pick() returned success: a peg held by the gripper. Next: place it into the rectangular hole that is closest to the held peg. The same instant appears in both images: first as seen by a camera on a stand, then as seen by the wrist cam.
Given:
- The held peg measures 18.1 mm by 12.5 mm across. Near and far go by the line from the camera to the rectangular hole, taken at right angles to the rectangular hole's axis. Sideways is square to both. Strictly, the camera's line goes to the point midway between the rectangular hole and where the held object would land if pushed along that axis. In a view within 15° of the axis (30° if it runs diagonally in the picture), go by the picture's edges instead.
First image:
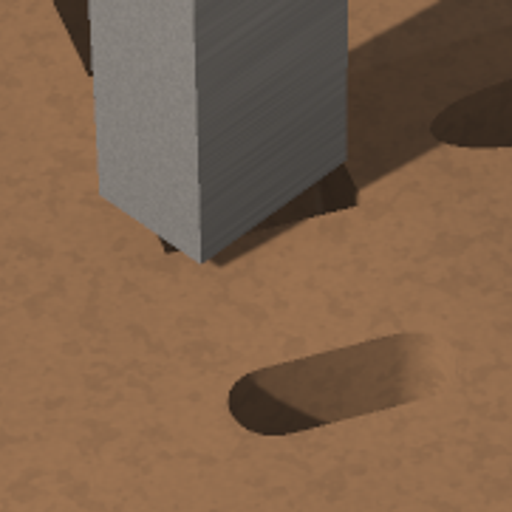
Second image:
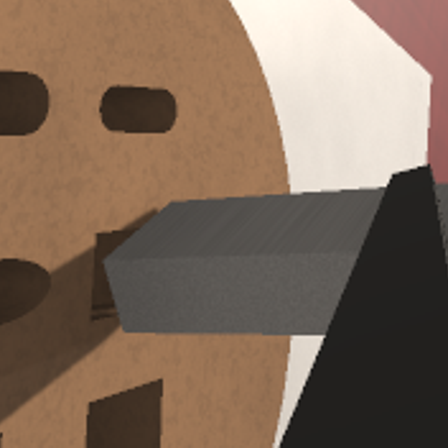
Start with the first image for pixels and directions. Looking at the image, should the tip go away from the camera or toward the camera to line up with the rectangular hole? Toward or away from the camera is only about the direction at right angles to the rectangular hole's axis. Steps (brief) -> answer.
The first image: tip at [223, 177], rectangular hole at [242, 181]
The second image: tip at [148, 263], rectangular hole at [132, 269]
Let g be the gap along the axis, d the offset away from the first image's camera, and s the offset to the right in the first image
s ≈ -1.7 mm
In the first image it looks 0.4 mm out along the axis: 0.73 g + 0.69 d = 0.4
In the second image it looks -0.9 mm across the axis (down is positive): 0.97 d - 0.22 s = -0.9
Solving: g = 1.8 mm, d = -1.3 mm
Final answer: Away
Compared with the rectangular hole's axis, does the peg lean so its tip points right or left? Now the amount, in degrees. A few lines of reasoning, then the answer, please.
Tip at [223, 177]
10 mm back along its center line: [221, 91]
If it were straight, that would be at [221, 91]
The difference has a component of 0.0 px right
At about 11.67 px/mm, that's 0.0 / 11.67 = 0.0 mm
Its back end leans asin(0.0 / 10) = 0° that way
Final answer: 0°
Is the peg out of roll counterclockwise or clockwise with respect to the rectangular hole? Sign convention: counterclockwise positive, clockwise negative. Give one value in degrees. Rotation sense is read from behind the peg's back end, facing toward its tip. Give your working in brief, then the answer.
Across its tip, its midline runs from [149, 229] to [295, 126]
Matched to the rectangular hole, that would run from [125, 201] to [320, 153]
So it's rolled about 26° counterclockwise
Final answer: 26
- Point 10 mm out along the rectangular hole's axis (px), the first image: [240, 96]
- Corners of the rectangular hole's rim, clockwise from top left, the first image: [120, 158], [315, 110], [365, 204], [166, 254]
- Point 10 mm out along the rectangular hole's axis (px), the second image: [178, 268]
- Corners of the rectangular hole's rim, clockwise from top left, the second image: [95, 232], [170, 224], [167, 303], [90, 321]
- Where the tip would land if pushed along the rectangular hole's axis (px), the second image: [141, 263]
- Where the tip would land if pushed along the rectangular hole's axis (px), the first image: [223, 191]
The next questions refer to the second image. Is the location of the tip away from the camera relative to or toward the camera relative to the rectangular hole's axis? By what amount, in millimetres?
1.9 mm away
